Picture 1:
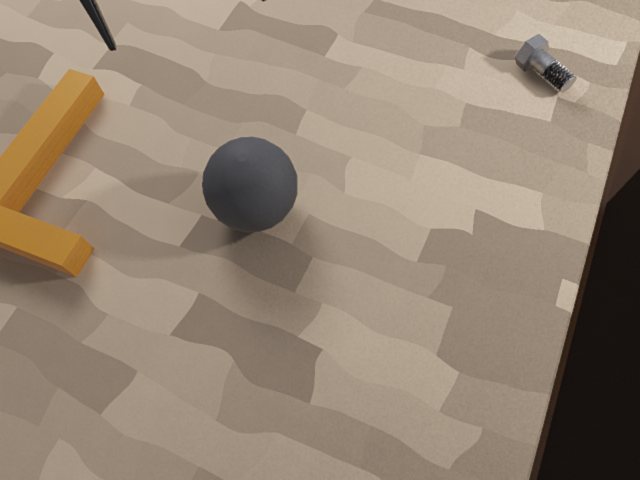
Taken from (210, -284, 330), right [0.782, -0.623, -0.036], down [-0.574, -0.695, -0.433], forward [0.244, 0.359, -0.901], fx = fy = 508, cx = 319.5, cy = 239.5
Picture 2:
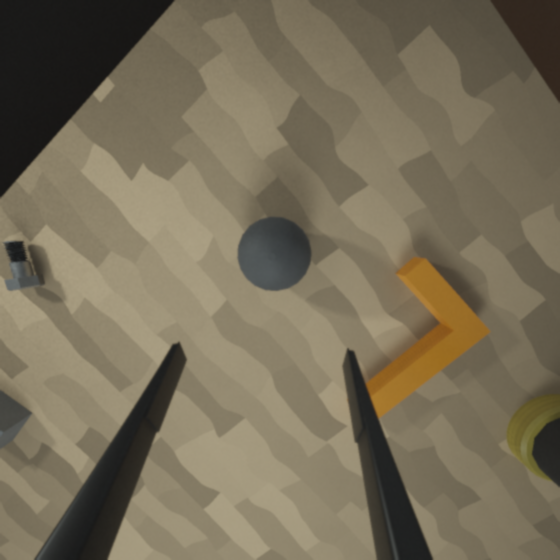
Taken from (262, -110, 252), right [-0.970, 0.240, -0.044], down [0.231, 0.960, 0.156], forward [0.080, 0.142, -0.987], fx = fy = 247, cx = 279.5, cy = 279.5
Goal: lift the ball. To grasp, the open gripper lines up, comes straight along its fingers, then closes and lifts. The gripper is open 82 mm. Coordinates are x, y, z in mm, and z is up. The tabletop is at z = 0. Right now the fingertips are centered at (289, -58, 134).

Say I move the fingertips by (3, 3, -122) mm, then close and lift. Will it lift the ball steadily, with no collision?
No
